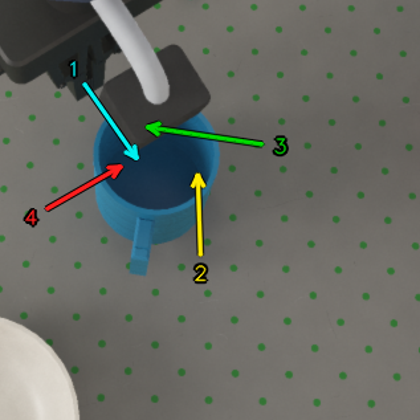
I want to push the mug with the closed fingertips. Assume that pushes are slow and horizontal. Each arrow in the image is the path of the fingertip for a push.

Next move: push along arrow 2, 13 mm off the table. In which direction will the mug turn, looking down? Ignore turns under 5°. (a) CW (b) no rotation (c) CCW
c
